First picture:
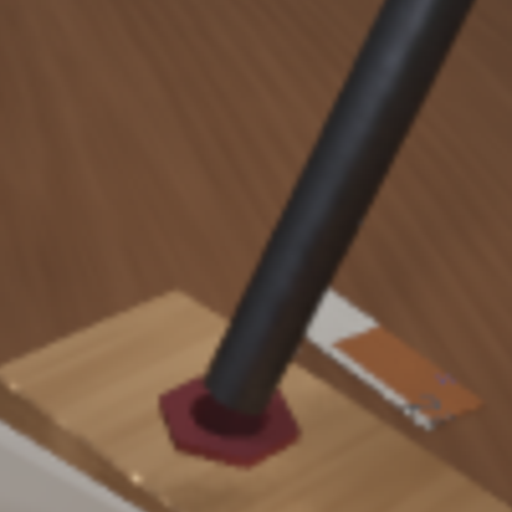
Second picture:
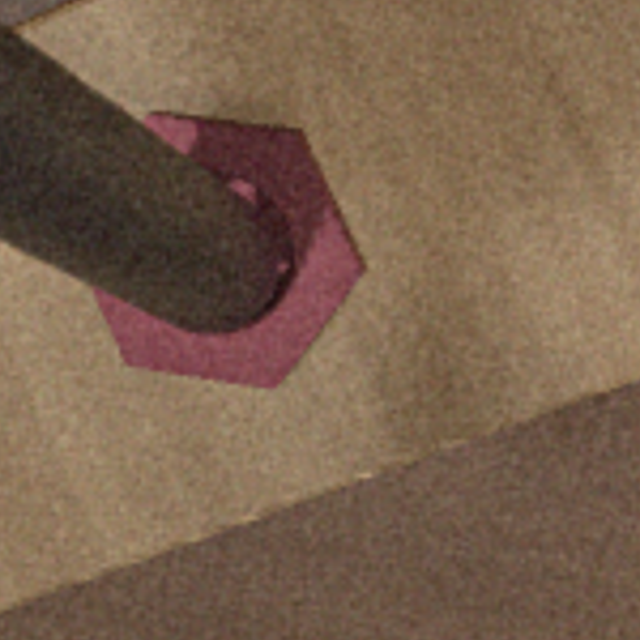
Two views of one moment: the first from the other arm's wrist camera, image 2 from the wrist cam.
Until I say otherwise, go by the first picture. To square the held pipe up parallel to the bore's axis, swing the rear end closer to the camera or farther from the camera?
Closer

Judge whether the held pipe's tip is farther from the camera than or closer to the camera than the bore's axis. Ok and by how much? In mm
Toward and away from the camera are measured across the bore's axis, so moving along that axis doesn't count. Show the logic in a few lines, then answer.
The first picture: leading end at (235, 392), bore at (229, 412)
The second picture: leading end at (207, 260), bore at (210, 252)
Let g be the gap along the axis, d the offset away from the first picture's camera, and s the offset to the right in the first picture
s ≈ 0.5 mm
In the first picture it looks 3.4 mm out along the axis: 0.8 g + 0.6 d = 3.4
In the second picture it looks 0.3 mm across the axis (down is positive): -0.95 d - 0.32 s = 0.3
Solving: g = 4.6 mm, d = -0.5 mm
=> Closer, 0.5 mm
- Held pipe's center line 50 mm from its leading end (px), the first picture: (366, 128)
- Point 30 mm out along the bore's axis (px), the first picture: (249, 260)
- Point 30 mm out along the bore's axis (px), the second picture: (127, 333)
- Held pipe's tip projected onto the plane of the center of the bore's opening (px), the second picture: (218, 249)
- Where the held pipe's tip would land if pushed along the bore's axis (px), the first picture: (232, 414)
